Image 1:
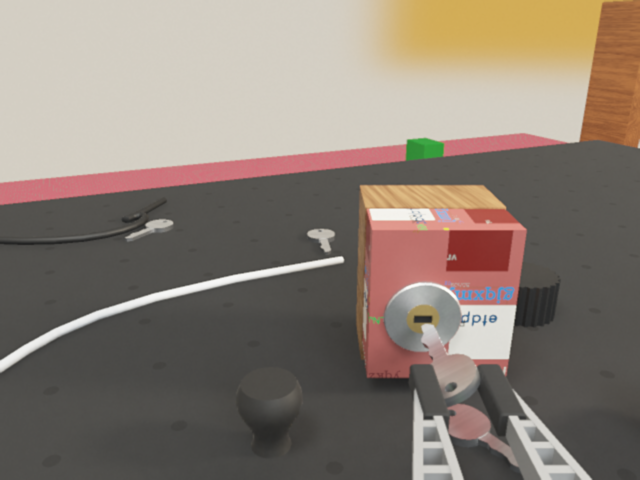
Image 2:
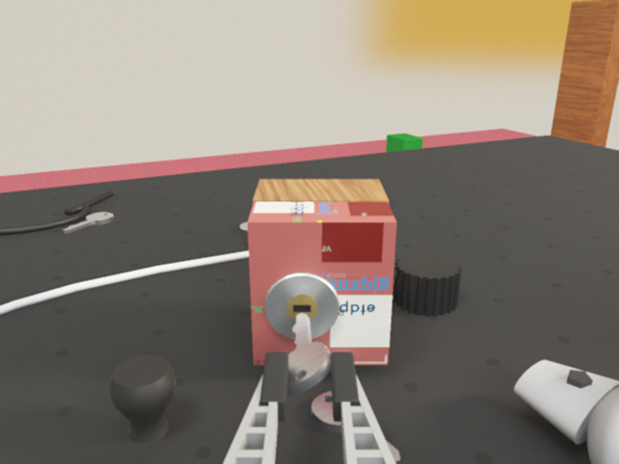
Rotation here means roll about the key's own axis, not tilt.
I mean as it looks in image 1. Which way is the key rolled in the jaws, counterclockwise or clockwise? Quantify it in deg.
30° counterclockwise
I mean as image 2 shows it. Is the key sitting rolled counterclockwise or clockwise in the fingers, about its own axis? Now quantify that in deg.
30° counterclockwise
